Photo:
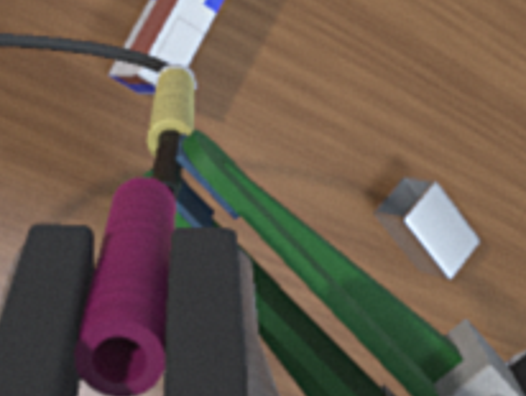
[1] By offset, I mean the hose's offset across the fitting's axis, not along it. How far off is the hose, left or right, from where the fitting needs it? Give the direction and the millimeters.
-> 3 mm left
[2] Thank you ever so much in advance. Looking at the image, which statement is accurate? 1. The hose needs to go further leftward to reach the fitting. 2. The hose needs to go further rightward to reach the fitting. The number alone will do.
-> 2
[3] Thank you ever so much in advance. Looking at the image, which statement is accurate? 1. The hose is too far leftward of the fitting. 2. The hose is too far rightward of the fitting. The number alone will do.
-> 1
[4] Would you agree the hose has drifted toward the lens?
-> Yes
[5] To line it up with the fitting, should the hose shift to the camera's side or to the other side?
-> the other side
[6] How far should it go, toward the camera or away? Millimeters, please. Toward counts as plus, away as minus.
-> -3 mm
